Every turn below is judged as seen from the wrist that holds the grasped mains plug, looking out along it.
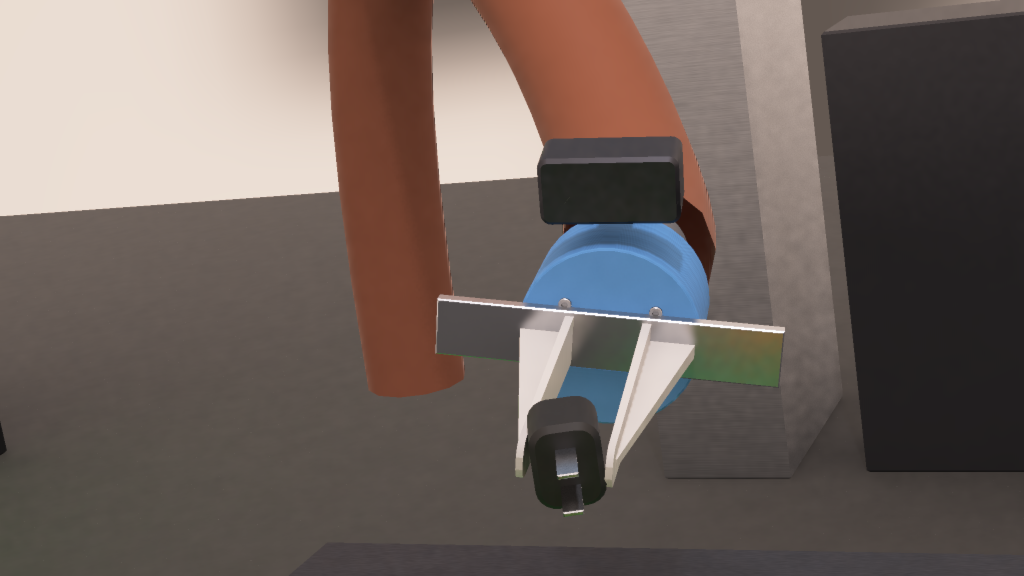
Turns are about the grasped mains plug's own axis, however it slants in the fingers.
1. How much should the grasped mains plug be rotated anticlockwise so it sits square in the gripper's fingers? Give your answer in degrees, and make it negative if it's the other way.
+10

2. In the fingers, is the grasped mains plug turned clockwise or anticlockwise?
Clockwise
